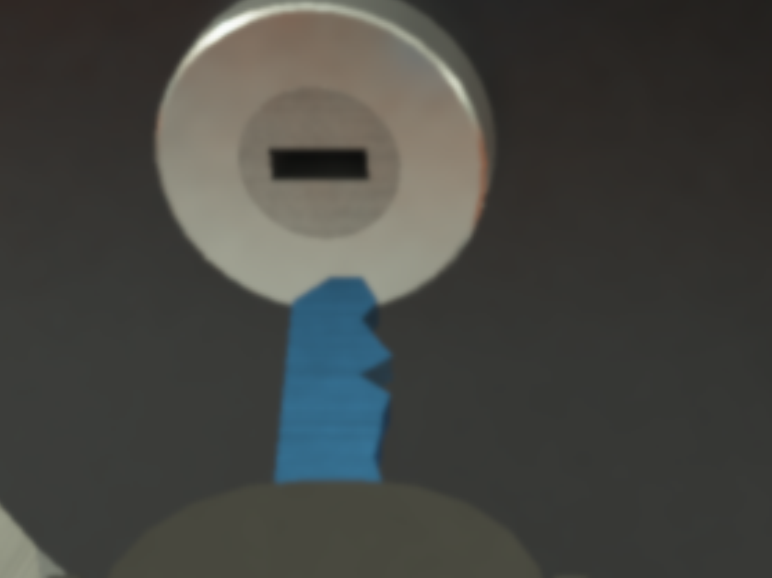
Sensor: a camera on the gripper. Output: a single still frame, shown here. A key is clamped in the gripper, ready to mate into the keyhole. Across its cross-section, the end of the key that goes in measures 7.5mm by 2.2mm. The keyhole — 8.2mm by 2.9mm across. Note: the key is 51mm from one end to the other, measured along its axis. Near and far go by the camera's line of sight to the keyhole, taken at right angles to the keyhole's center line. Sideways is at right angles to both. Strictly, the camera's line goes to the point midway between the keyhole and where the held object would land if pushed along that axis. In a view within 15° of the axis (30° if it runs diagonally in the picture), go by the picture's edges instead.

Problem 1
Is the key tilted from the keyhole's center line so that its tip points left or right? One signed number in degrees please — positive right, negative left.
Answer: -11
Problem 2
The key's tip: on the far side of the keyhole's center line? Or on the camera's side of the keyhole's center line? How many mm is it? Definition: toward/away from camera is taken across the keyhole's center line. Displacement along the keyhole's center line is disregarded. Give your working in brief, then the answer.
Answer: Tip at (347,288), keyhole at (319,163)
Gap along the axis ≈ 22.8 mm
Pushed straight in, it lands at (398,164)
Its miss has a component of 32.0 px towards the camera
Scale that way ≈ 11.1 px/mm
Offset = 32.0 / 11.1 = 2.9 mm
Answer: 2.9 mm to the camera's side
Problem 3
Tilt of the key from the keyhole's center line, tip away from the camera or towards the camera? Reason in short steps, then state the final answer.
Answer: Tip at (347,288)
20 mm back along its center line: (334,466)
If it were straight, that would be at (291,423)
The difference has a component of 25.7 px away from the camera
At about 12.96 px/mm, that's 25.7 / 12.96 = 2.0 mm
Its rear end leans asin(2.0 / 20) = 6° that way, so its tip points towards the camera
Answer: towards
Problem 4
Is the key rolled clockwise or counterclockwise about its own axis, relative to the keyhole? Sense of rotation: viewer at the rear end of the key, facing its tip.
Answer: clockwise
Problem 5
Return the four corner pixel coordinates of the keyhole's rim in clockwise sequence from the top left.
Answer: (268,147), (366,147), (369,180), (271,180)
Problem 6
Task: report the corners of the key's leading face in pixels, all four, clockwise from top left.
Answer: (331,276), (362,276), (362,300), (332,300)
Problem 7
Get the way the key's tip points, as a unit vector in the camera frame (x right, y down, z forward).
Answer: [0.00, -0.57, 0.82]
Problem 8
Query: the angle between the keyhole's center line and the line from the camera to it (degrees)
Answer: 26
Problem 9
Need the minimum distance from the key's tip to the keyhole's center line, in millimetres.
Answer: 6.5
